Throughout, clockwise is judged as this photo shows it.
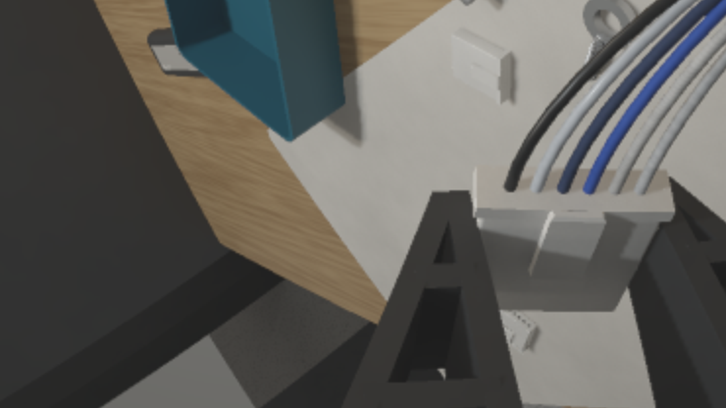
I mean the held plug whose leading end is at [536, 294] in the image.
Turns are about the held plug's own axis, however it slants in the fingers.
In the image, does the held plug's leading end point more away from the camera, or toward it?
Away
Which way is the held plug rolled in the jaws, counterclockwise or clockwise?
Clockwise
